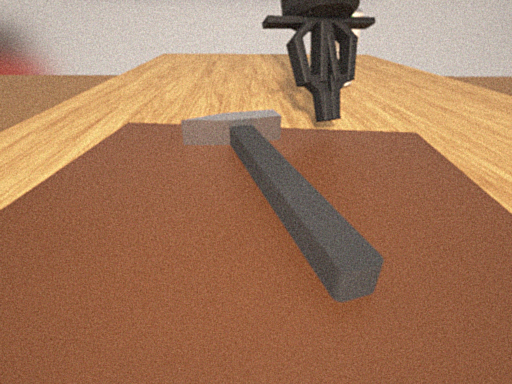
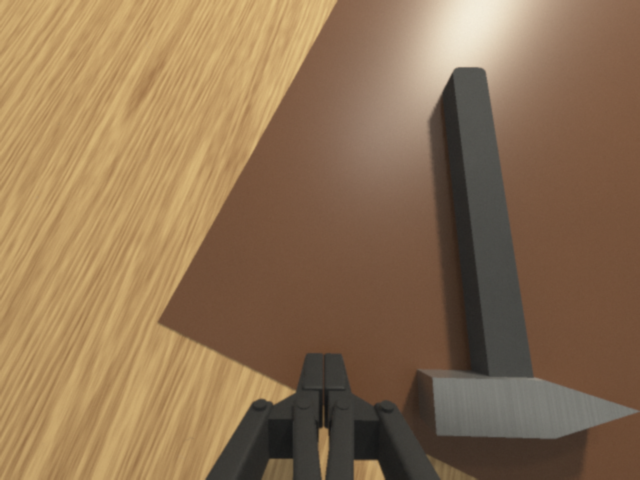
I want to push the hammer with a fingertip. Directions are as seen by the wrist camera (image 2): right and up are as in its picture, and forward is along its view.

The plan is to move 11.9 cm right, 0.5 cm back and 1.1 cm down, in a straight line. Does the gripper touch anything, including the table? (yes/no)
yes
